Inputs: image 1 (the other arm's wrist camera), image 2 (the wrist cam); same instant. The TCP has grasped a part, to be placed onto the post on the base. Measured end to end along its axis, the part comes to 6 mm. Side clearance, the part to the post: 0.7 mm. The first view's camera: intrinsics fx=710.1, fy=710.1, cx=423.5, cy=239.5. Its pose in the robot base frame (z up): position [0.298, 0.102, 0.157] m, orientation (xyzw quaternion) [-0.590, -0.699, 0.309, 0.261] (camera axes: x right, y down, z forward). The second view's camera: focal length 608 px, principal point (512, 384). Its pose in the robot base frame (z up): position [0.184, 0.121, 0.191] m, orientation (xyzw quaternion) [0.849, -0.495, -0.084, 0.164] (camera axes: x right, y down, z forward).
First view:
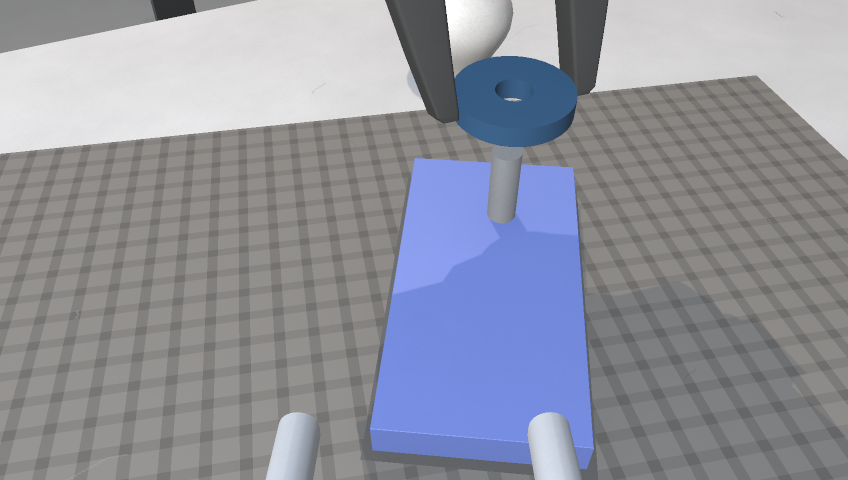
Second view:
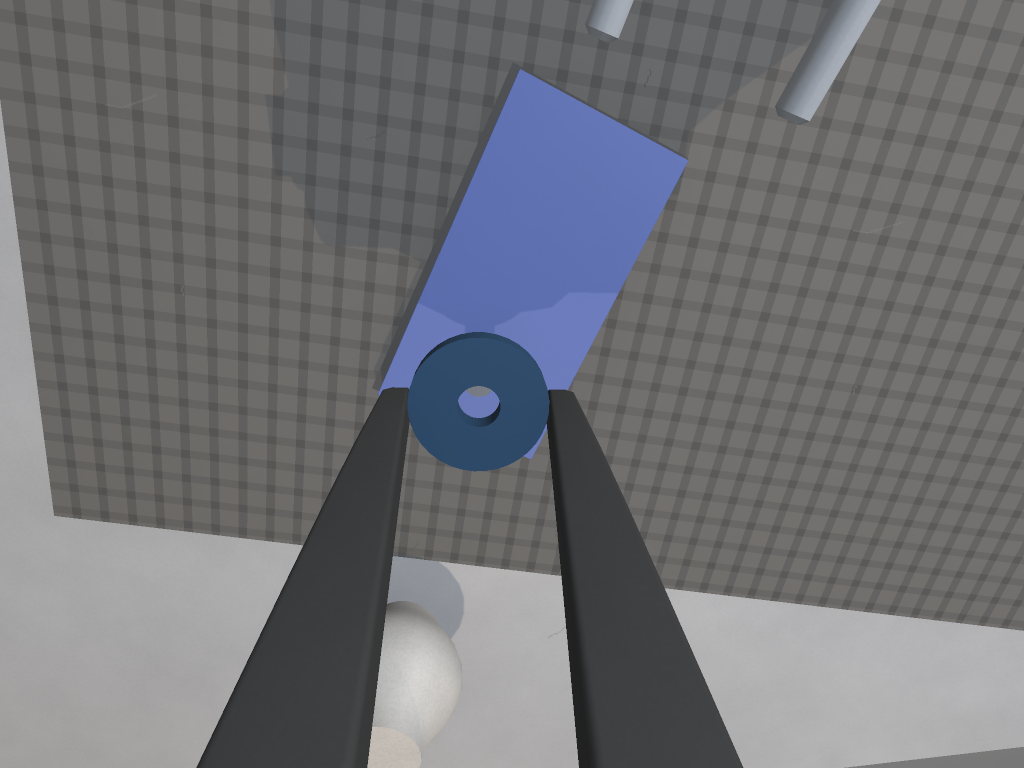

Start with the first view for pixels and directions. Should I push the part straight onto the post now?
Yes. It's lined up and straight, so guide it straight on.
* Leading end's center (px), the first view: (512, 109)
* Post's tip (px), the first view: (507, 150)
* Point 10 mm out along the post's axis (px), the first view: (510, 122)
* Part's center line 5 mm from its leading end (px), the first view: (513, 93)
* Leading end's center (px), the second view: (478, 398)
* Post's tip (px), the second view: (479, 381)
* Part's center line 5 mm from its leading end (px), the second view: (478, 405)
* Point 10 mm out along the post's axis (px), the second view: (479, 393)
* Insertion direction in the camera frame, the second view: [-0.05, -0.30, 0.95]
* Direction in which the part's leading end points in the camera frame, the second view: [-0.05, -0.30, 0.95]
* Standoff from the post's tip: 14 mm
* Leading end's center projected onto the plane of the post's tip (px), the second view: (478, 380)
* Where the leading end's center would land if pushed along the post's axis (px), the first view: (507, 151)
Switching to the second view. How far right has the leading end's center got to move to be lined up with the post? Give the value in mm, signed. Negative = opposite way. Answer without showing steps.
0
